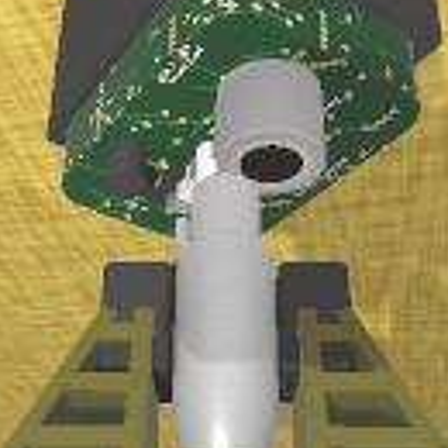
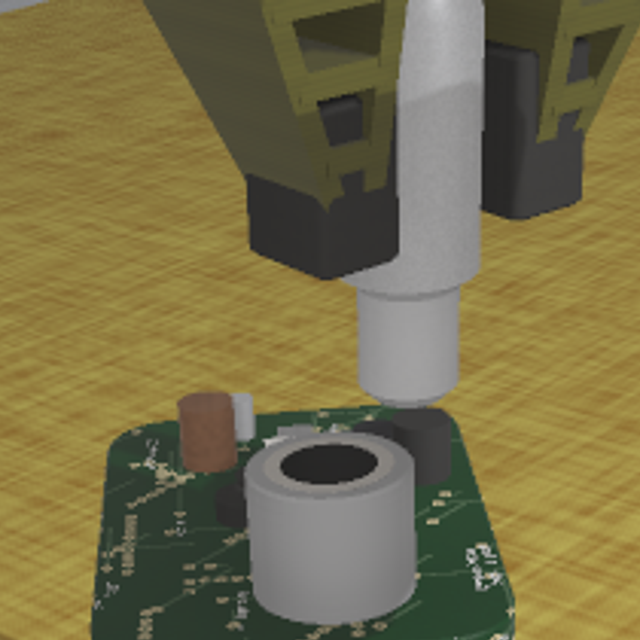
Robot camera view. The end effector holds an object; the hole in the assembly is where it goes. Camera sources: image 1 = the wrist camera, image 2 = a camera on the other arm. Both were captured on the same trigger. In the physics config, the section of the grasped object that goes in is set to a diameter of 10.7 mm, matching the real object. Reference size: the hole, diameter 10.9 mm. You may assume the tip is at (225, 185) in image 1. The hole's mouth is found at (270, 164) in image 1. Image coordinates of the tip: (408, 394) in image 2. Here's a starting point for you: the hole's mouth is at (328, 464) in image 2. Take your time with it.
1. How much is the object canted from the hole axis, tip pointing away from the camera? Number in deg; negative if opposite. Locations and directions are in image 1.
2
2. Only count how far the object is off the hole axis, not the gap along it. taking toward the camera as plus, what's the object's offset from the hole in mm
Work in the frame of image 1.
+4.9 mm
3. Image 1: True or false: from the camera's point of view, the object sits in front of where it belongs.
True
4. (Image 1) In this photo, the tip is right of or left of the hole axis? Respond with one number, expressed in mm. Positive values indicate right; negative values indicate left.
-7.5
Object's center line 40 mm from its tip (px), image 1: (225, 425)
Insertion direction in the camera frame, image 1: [0.01, -0.88, 0.47]
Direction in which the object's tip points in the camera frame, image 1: [0.01, -0.87, 0.49]
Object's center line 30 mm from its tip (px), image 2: (407, 112)
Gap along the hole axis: 7.3 mm
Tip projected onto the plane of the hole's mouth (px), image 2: (409, 456)
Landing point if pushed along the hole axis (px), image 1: (225, 148)
